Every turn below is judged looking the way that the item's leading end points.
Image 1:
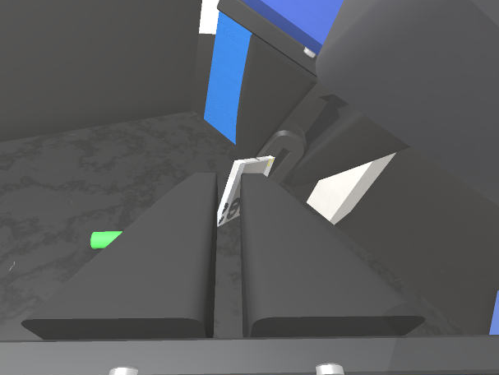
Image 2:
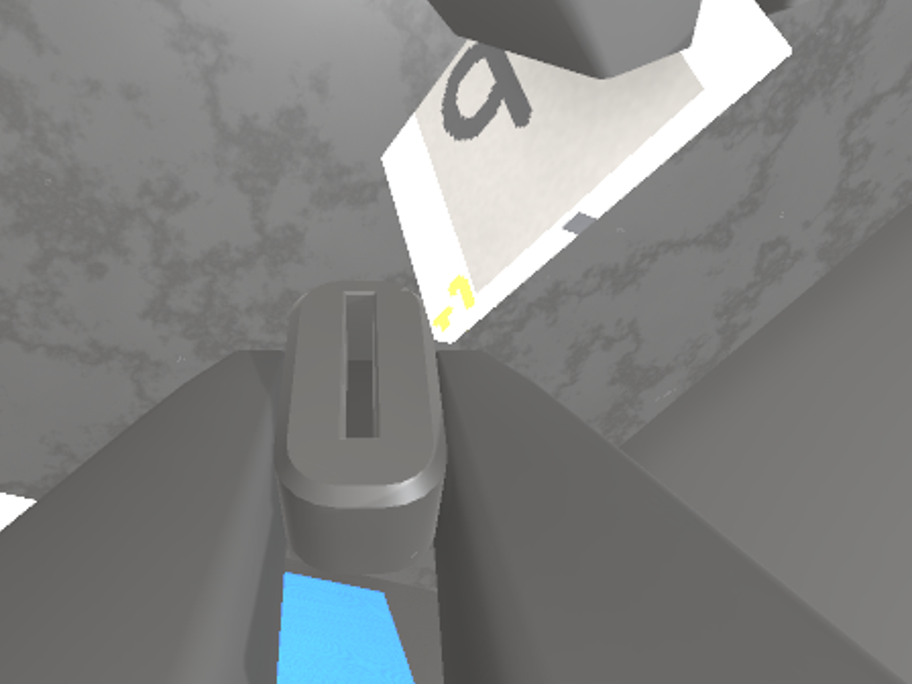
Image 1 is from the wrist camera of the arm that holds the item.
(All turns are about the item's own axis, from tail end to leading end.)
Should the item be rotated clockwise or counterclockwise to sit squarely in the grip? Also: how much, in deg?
20° counterclockwise
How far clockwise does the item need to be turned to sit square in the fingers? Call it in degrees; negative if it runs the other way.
-20
